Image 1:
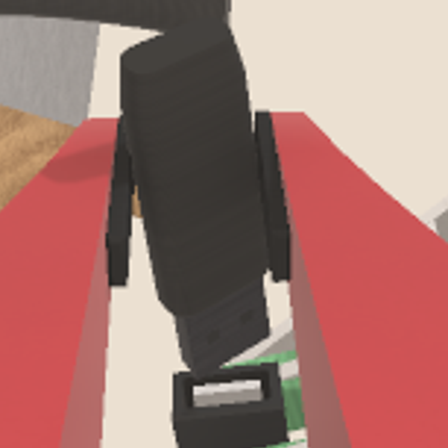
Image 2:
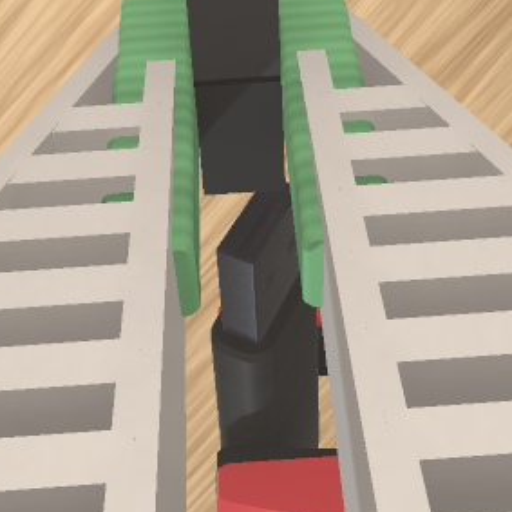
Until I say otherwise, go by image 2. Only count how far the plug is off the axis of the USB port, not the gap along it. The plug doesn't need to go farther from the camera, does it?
Yes, it does.
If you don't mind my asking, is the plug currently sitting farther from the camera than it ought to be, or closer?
closer
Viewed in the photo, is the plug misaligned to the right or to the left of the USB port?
Right
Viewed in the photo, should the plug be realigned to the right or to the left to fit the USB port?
Left
